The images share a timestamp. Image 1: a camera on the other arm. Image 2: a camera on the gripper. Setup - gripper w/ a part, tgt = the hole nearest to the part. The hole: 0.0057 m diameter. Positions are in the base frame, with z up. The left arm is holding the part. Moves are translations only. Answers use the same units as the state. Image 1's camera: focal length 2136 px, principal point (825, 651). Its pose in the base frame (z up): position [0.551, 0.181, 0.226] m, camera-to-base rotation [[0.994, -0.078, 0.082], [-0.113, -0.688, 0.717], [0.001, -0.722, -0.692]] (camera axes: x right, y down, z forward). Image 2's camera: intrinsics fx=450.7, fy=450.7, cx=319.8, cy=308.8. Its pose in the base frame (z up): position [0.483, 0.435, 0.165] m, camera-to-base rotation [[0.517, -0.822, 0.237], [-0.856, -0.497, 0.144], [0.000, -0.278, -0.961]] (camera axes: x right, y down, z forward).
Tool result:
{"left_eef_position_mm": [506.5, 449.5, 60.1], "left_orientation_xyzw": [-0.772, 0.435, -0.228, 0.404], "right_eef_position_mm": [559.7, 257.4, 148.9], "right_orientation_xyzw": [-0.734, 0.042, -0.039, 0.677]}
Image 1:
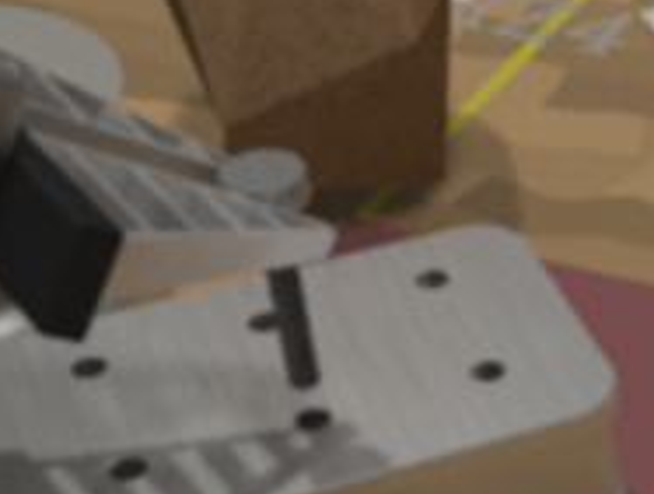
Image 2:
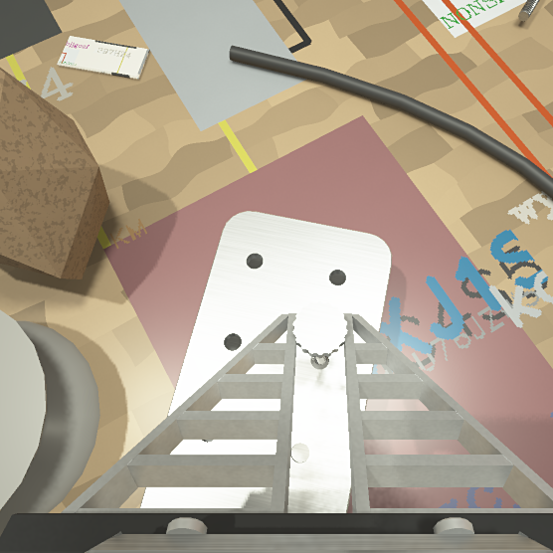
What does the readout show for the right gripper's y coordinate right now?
257.4

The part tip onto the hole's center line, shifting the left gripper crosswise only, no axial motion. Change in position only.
[0.0, 0.1, 0.0]

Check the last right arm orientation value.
[-0.734, 0.042, -0.039, 0.677]
